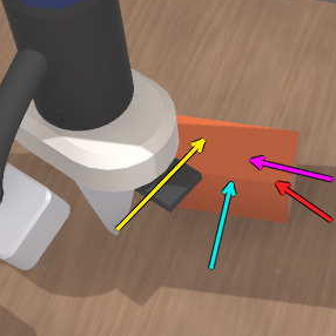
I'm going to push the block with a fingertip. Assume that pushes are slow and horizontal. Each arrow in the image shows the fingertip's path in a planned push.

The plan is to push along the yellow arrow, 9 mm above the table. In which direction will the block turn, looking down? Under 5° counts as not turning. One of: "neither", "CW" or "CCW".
CW
